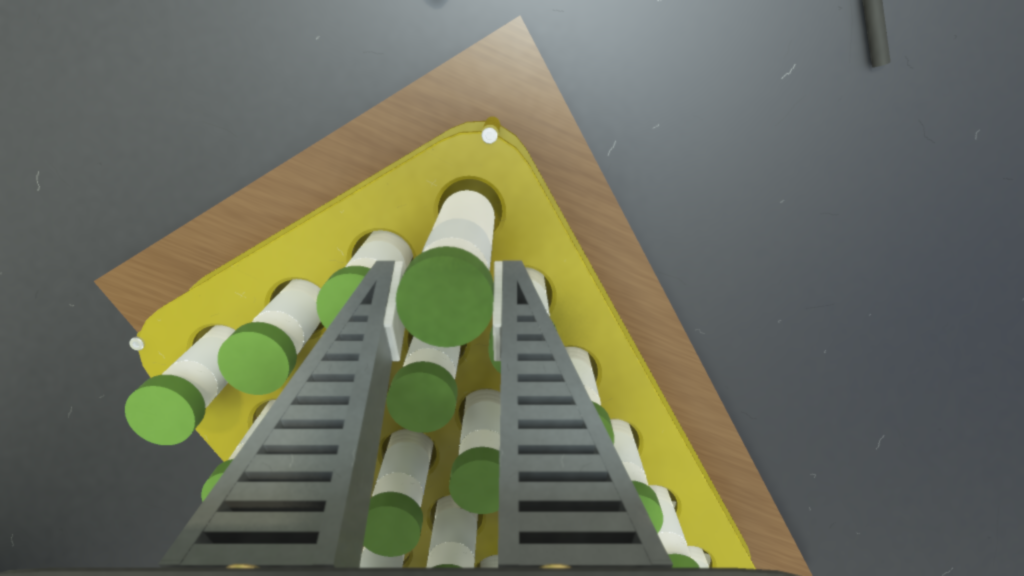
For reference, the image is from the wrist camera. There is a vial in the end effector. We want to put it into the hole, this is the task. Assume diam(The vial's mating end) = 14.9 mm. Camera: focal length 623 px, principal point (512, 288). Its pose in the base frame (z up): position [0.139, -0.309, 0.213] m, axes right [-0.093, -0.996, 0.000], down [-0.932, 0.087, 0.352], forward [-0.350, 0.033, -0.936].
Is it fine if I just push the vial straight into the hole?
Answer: Yes. It's lined up and straight, so guide it straight in.
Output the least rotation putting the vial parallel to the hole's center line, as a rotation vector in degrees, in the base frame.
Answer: [0, 0, 0]
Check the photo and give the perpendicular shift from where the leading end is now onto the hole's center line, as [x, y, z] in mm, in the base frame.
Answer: [-0.4, -0.1, 0.0]
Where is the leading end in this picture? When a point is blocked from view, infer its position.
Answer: (467, 216)
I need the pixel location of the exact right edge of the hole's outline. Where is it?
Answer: (502, 211)
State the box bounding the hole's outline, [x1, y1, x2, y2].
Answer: [437, 180, 501, 242]
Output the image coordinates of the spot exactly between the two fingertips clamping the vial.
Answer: (450, 279)
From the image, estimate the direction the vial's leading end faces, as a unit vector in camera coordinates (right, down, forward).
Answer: [0.00, -0.35, 0.94]
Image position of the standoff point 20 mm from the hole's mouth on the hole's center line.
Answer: (465, 230)
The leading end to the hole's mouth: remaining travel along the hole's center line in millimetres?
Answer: Unclear when looking along the axis: about 4 to 24 mm. A side view would help.
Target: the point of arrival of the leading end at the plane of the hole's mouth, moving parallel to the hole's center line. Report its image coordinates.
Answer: (469, 210)
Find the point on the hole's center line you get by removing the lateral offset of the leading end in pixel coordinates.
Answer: (468, 217)
